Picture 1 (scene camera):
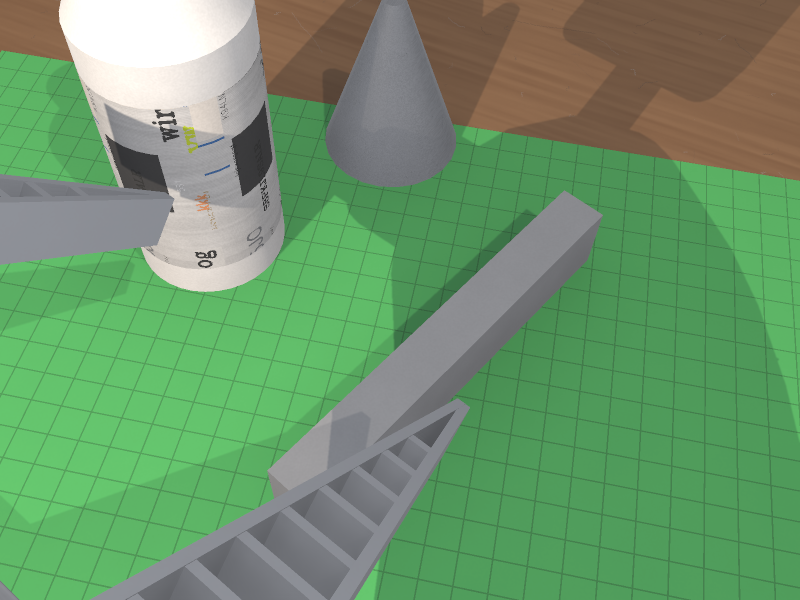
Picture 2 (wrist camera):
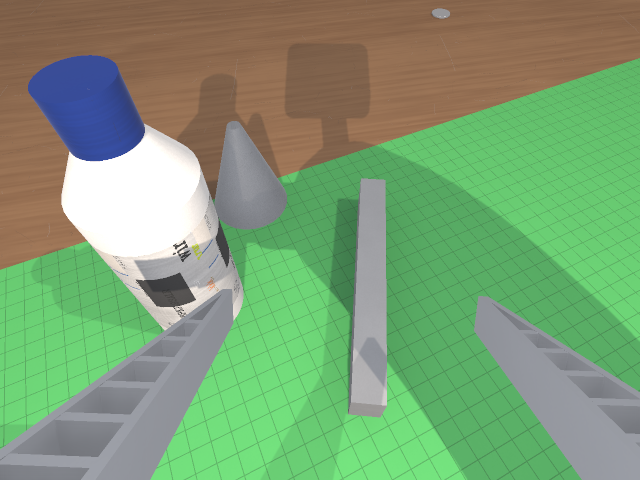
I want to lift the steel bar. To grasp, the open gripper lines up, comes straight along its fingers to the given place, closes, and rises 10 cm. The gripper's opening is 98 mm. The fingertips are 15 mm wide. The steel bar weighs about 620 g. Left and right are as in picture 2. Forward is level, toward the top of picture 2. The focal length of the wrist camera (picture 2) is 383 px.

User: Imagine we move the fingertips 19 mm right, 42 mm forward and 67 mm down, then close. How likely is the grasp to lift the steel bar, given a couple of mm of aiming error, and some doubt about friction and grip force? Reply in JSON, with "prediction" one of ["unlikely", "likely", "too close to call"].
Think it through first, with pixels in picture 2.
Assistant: Open fingertips: [293, 292] and [454, 296]
Their height above the table: 21 mm
Way in: clear.
The fingers overlap it by 21 mm from their tips.
Width at the pads: 18 mm
Once gripped, the pads press on it head-on.
Weight: about 620 g
Center of mass: [369, 281]
The pads can hold that.
Answer: {"prediction": "likely"}
